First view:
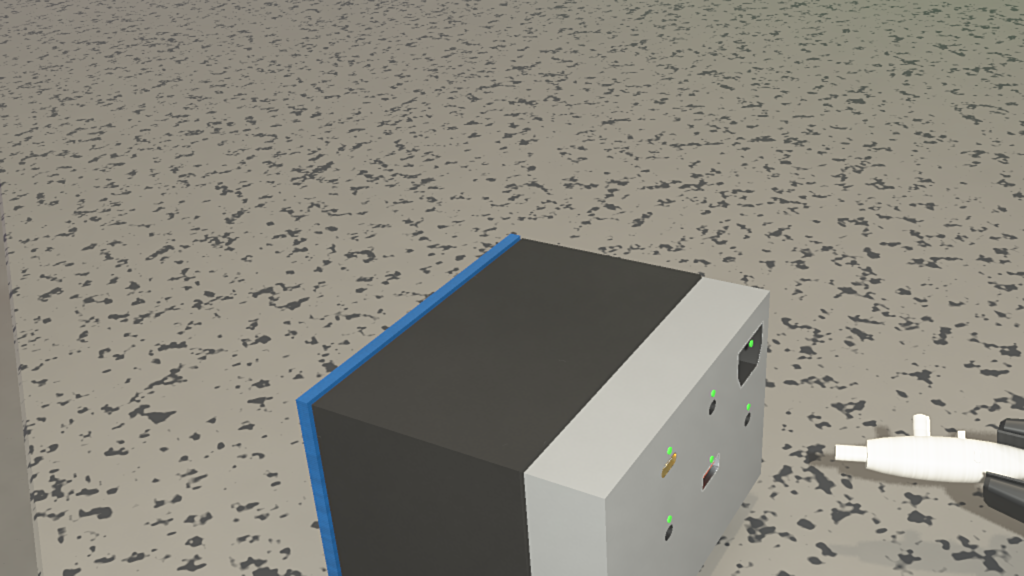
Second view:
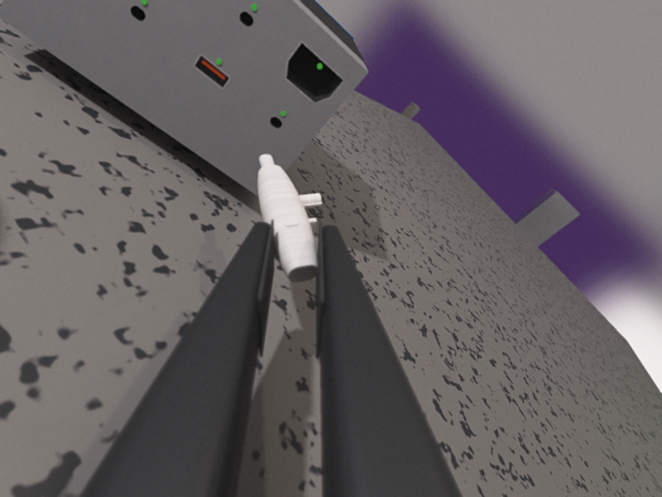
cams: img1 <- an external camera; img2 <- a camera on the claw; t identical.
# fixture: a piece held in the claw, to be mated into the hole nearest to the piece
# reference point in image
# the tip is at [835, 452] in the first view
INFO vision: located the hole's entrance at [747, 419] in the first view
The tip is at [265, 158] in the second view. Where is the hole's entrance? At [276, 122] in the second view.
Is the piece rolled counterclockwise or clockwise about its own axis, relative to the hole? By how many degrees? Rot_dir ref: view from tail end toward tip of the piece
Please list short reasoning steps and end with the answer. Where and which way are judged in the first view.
Across its tip, its midline runs from [835, 444] to [835, 459]
Matched to the hole, that would run from [834, 447] to [835, 456]
So it's rolled about 36° counterclockwise
Answer: 36° counterclockwise
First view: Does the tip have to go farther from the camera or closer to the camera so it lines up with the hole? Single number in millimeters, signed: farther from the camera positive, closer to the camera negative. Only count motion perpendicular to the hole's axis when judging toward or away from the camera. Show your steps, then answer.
The first view: tip at [835, 452], hole at [747, 419]
The second view: tip at [265, 158], hole at [276, 122]
Let g be the gap along the axis, d the offset away from the first view's camera, and s the offset downward in the first view
s ≈ 2.8 mm
In the first view it looks 27.3 mm out along the axis: 0.96 g + 0.27 d = 27.3
In the second view it looks 12.8 mm out along the axis: 0.31 g + 0.82 d + 0.49 s = 12.8
Solving: g = 27.4 mm, d = 3.6 mm
Answer: -3.6
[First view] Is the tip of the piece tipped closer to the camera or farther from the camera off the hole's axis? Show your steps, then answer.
If it were straight, the piece would be seen about 79° from end-on
It's seen about 96° from end-on
Its tail end leans 96 - 79 = 17° farther from the camera, so its tip points closer to the camera
Answer: Closer
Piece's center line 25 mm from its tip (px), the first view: [922, 457]
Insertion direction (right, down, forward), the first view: [-0.85, -0.20, 0.48]
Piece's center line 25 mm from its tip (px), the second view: [280, 204]
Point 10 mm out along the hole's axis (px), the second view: [274, 130]
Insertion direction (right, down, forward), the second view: [-0.03, -0.56, 0.83]
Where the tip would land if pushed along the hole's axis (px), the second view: [272, 132]
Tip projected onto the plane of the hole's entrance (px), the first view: [748, 428]
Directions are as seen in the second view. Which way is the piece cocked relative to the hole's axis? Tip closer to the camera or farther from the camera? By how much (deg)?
9° closer
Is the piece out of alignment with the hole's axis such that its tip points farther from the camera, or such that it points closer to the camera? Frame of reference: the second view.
Closer
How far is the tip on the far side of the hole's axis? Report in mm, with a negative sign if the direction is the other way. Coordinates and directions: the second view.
4.5
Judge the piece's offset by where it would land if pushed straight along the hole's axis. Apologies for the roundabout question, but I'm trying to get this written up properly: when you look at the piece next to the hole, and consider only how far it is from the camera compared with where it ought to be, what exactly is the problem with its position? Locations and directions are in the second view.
It's too far from the camera
